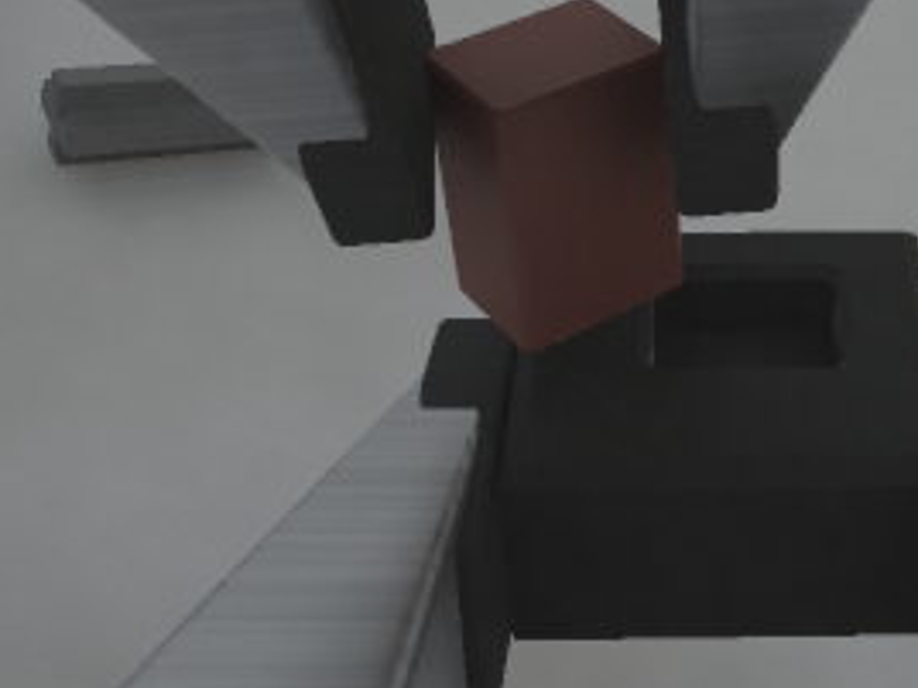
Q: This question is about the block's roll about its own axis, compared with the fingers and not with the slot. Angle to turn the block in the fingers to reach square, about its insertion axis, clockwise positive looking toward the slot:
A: +31.8°
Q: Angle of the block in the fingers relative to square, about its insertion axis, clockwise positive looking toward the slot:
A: -31.8°
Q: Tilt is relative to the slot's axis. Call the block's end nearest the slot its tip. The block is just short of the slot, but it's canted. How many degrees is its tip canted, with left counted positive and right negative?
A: -2.3°
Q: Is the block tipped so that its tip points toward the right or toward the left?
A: Its tip points toward the right.
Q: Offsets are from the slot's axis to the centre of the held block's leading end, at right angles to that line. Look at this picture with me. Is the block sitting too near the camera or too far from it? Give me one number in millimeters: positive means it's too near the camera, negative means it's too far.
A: +2.4 mm
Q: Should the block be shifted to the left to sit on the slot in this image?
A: No
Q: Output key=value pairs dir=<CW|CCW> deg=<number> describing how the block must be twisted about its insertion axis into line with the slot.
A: dir=CW deg=35.1
